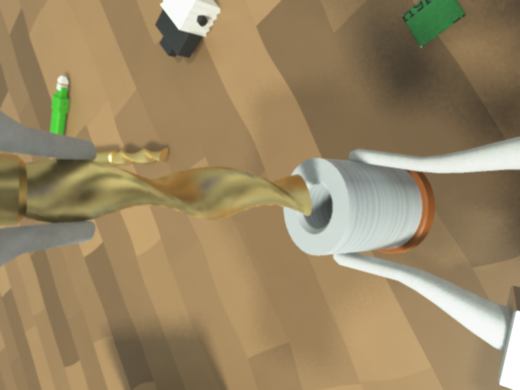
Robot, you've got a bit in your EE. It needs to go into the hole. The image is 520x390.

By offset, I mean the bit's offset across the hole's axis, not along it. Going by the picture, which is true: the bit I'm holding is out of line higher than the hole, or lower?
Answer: higher
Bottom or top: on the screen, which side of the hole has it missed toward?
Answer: top
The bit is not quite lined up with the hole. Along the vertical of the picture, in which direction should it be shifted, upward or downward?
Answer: Downward
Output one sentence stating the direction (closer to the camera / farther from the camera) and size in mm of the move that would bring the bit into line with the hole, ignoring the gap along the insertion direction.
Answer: Move it 2.4 mm farther from the camera.
